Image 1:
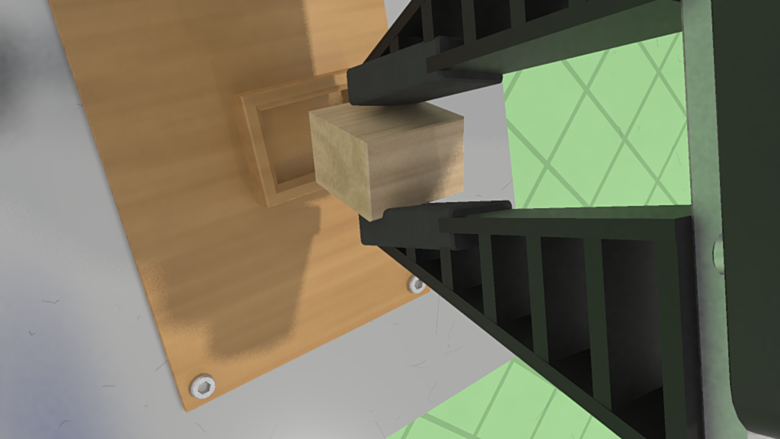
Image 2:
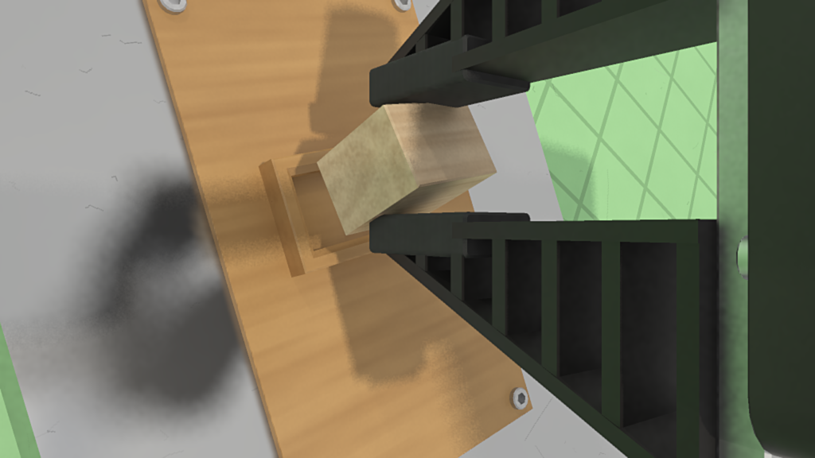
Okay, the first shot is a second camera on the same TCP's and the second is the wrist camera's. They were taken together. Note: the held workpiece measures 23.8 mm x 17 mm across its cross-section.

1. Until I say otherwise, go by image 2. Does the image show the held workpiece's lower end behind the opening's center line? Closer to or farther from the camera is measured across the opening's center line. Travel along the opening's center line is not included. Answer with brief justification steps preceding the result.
Image 2: leading end at [371, 191], opening at [348, 201]
Image 1: leading end at [357, 136], opening at [317, 135]
Let g be the gap along the axis, d the offset away from image 2's camera, and s the offset downward in image 2
s ≈ -0.2 mm
In image 2 it looks 5.6 mm out along the axis: 0.58 g + 0.81 d = 5.6
In image 1 it looks 9.3 mm out along the axis: 0.48 g - 0.77 d - 0.41 s = 9.3
Solving: g = 14.1 mm, d = -3.2 mm
=> no
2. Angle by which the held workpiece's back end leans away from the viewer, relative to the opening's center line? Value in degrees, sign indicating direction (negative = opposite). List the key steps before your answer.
If it were straight, the held workpiece would be seen about 38° from end-on
It's seen about 44° from end-on
Its back end leans 44 - 38 = 6° away from the viewer, so its leading end points toward the viewer
=> 6
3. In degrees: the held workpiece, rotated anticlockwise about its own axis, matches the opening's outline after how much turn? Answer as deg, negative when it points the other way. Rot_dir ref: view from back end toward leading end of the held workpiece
1
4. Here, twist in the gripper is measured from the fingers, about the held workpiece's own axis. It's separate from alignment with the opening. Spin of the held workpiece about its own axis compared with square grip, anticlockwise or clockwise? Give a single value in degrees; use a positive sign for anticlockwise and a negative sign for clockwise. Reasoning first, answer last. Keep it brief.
Across its leading end, its midline runs from [357, 157] to [386, 226]
Square in the fingers, that would run from [363, 157] to [380, 226]
So it's rolled about 11° anticlockwise
=> 11
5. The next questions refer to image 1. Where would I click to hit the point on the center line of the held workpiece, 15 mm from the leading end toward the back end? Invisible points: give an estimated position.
[391, 154]
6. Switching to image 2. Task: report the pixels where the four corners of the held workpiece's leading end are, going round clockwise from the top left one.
[315, 163], [395, 152], [422, 217], [344, 236]
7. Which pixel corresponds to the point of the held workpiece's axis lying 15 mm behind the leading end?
[412, 162]
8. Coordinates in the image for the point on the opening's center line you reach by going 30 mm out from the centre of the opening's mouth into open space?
[427, 171]
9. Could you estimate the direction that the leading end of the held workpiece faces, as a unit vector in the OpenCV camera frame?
[-0.61, 0.36, 0.71]
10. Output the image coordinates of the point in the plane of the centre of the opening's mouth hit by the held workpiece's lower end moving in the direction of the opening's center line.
[338, 204]
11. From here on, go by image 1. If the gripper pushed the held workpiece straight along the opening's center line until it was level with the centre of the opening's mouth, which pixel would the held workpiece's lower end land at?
[327, 132]
